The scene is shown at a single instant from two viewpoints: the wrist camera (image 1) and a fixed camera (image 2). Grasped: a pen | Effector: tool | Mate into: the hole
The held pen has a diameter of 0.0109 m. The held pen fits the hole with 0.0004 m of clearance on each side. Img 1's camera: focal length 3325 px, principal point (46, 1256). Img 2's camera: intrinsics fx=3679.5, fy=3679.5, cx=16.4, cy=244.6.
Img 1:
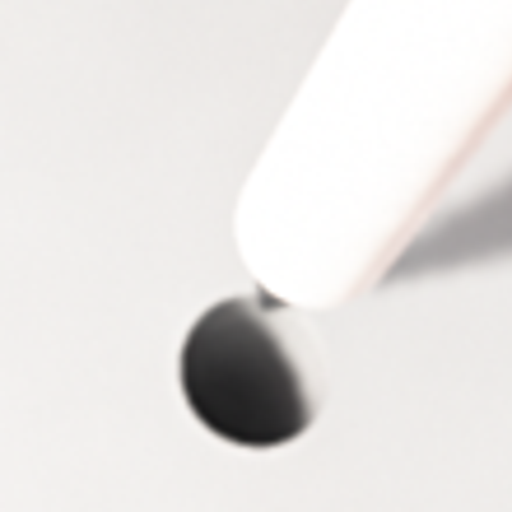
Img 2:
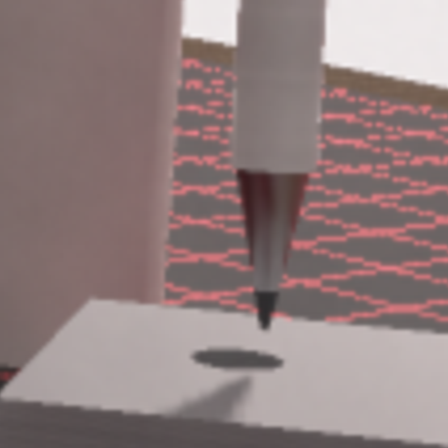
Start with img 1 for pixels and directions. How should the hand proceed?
Swing the pen's rear end 2 deg right and 3 deg up in the image, pivoting on its lower end. Move the pen 3.8 mm down in the image. Then guide it straight in.

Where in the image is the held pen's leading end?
(266, 303)

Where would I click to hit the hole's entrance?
(255, 371)

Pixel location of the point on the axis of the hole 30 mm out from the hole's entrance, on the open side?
(349, 242)

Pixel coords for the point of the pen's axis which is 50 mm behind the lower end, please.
(413, 85)

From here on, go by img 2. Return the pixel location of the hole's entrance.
(237, 359)

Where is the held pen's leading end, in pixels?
(264, 330)

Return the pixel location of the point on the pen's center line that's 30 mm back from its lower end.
(277, 91)

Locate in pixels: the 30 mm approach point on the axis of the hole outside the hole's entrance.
(254, 125)

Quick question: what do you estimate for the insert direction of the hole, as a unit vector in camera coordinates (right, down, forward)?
[-0.06, 0.98, 0.20]

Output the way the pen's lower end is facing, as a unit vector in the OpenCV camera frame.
[-0.05, 0.99, 0.14]

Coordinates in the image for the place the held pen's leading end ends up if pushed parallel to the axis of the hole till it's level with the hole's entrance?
(261, 365)

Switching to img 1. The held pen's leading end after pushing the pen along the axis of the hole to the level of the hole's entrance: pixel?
(253, 321)
